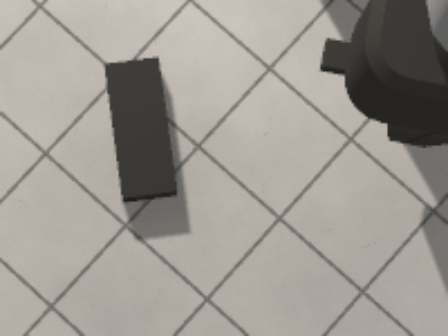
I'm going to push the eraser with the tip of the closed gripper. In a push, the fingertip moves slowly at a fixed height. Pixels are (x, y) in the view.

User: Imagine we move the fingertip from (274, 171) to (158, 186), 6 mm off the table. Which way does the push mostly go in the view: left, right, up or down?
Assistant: left

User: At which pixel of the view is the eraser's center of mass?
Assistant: (140, 130)

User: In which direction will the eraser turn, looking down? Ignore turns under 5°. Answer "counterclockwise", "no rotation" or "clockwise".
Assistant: clockwise
